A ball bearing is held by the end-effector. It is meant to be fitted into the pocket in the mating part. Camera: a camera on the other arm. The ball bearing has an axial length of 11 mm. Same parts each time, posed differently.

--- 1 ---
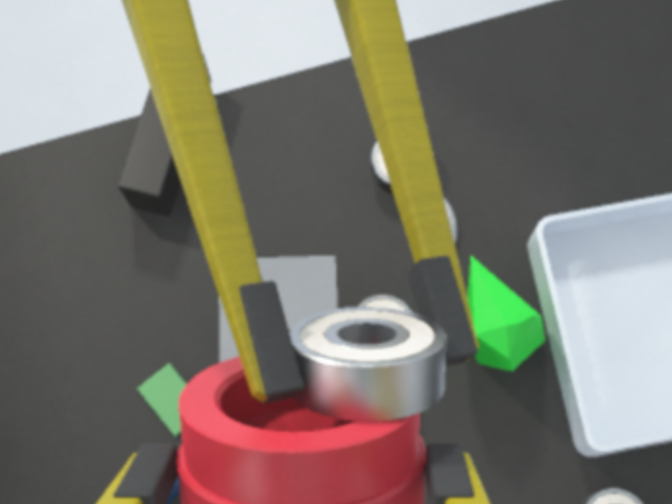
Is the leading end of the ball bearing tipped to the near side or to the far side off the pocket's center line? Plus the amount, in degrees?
0 degrees

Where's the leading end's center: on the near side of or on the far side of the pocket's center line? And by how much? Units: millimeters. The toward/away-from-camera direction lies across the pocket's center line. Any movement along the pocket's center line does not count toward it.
1.7 mm to the far side
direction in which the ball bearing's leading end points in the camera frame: [0.00, 0.89, 0.45]

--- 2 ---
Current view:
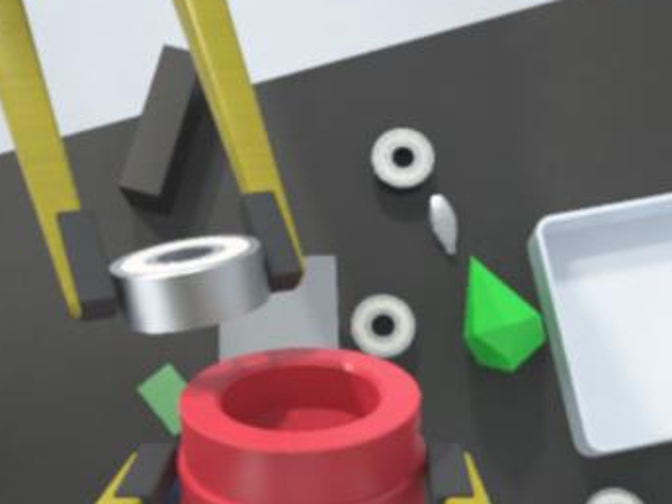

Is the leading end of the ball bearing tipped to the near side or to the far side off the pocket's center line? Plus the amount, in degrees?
4 degrees to the near side

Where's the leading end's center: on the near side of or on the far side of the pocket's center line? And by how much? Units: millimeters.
18.1 mm to the far side
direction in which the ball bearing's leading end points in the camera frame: [0.13, 0.91, 0.40]

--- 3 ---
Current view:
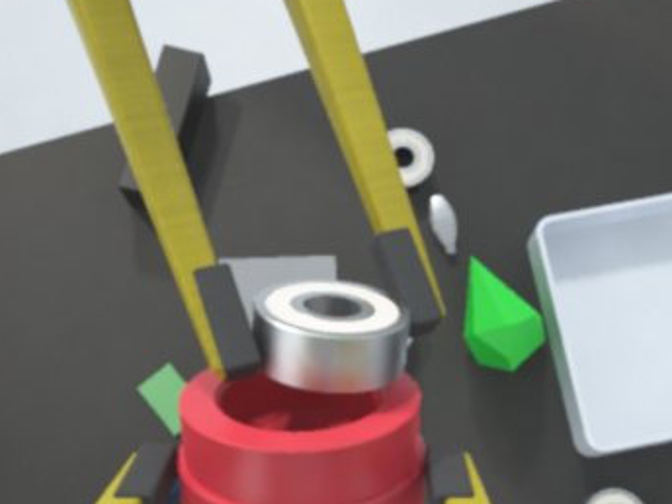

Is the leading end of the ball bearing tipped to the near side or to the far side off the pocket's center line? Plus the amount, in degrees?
2 degrees to the far side

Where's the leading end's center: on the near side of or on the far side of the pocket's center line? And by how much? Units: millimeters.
5.1 mm to the far side
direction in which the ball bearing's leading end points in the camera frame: [-0.10, 0.88, 0.46]
